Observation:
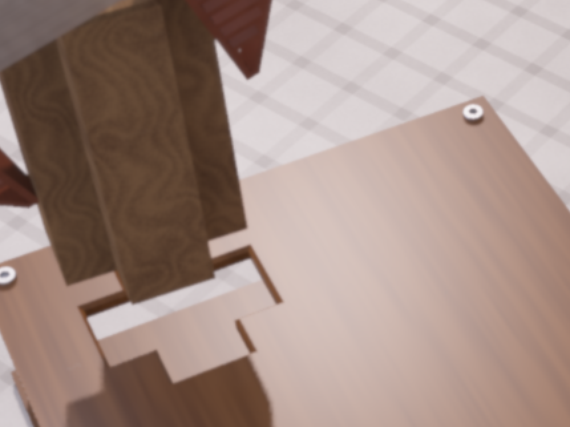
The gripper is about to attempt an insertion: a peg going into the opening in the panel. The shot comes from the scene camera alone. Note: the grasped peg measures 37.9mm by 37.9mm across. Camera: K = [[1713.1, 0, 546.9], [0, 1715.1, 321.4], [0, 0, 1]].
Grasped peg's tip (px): [146, 231]
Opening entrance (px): [180, 304]
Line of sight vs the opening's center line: 42 deg
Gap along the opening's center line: 25 mm
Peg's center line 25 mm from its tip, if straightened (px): [125, 143]
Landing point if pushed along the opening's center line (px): [166, 313]
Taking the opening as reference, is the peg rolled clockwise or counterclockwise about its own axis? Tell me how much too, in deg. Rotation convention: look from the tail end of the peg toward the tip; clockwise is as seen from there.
3 deg clockwise
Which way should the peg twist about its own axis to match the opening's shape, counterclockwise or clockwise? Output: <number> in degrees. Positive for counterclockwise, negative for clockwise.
3
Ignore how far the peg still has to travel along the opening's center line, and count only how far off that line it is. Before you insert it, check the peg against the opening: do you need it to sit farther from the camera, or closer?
Farther
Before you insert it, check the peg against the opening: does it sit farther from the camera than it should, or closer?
Closer
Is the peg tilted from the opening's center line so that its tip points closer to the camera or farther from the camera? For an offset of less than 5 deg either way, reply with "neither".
neither
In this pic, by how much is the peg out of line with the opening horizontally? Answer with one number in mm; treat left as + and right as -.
+3 mm
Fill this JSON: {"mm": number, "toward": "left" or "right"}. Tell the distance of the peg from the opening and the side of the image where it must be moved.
{"mm": 3, "toward": "right"}
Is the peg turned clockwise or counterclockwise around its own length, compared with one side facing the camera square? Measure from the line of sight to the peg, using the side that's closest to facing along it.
Counterclockwise
